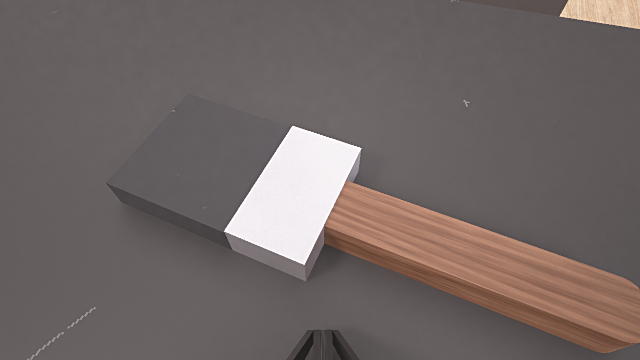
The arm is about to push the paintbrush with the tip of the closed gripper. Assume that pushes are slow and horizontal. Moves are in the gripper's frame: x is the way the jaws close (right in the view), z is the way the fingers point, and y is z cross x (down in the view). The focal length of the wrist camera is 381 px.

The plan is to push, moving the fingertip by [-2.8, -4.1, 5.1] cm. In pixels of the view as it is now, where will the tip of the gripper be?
[247, 148]

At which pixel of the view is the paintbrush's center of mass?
[318, 205]

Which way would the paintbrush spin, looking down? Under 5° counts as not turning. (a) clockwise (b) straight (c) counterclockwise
a
